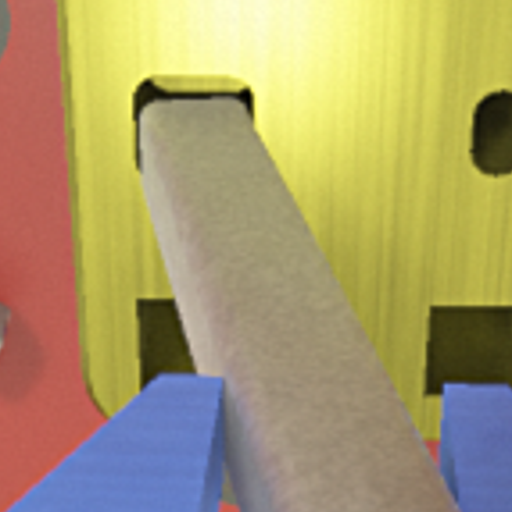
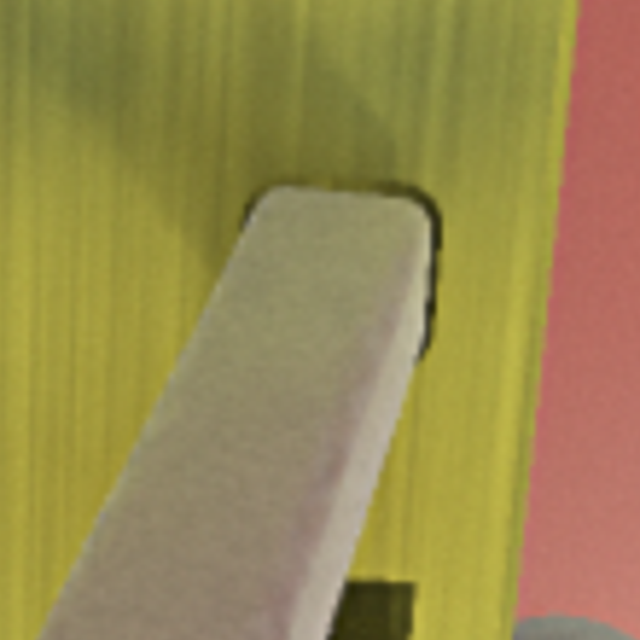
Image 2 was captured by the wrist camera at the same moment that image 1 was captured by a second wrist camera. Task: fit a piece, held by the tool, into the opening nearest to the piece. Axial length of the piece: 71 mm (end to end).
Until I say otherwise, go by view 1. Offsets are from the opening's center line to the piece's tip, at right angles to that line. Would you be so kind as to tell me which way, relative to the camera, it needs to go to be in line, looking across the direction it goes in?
Toward the camera
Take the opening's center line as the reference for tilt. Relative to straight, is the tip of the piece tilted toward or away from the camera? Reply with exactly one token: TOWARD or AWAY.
AWAY
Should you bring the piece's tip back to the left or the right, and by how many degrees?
The right, 9°
